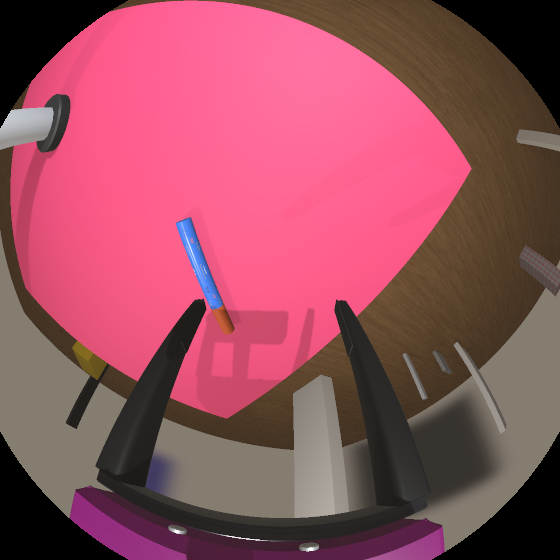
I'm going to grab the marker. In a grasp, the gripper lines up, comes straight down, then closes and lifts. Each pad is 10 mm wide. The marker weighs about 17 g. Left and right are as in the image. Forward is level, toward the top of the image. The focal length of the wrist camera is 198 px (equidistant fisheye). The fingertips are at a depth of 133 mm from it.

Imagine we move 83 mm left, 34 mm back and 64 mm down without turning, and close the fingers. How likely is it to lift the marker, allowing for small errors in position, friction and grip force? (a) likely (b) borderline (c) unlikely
b
